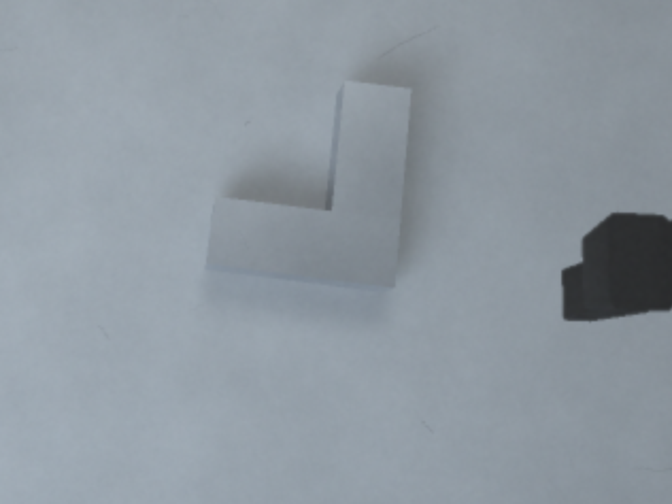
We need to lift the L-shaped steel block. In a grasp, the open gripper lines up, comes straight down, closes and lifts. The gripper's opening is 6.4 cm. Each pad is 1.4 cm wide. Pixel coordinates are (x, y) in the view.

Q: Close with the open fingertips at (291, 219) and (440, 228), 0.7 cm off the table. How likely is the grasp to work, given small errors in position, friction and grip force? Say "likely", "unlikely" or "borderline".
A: unlikely
